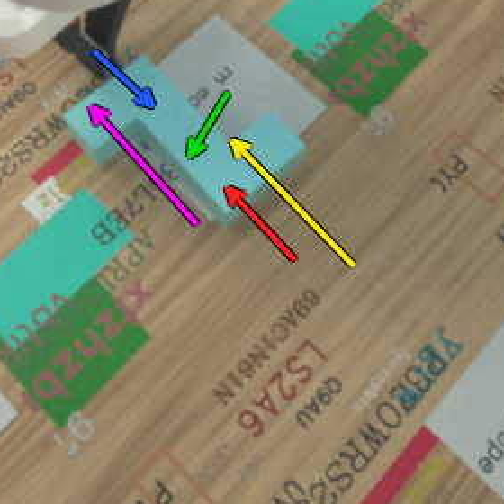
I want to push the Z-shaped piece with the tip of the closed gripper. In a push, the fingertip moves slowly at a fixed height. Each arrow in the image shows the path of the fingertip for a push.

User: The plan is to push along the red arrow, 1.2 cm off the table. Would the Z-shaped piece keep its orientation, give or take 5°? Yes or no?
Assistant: Yes
